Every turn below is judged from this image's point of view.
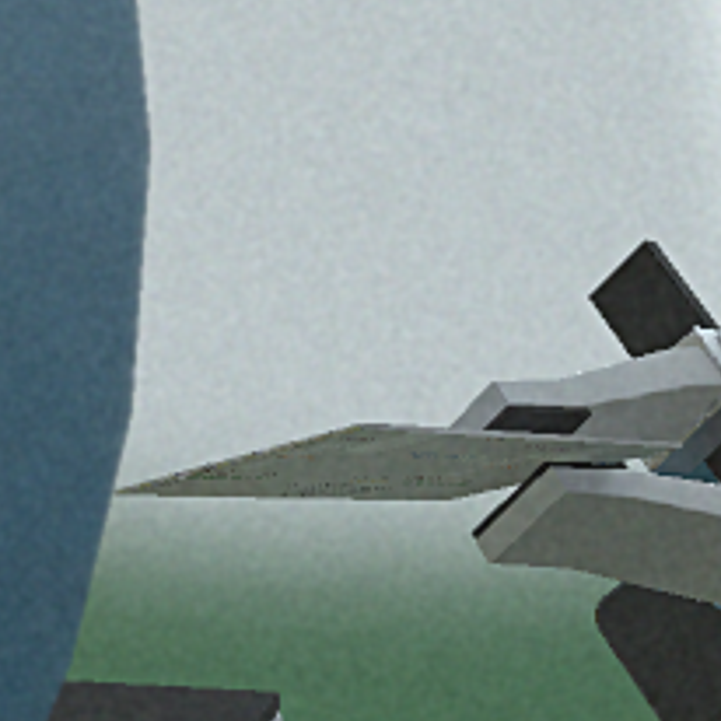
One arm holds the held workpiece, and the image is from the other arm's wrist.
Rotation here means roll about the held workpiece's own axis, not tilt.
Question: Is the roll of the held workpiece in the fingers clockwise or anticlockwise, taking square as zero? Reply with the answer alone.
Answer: clockwise

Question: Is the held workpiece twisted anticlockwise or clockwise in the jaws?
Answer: clockwise
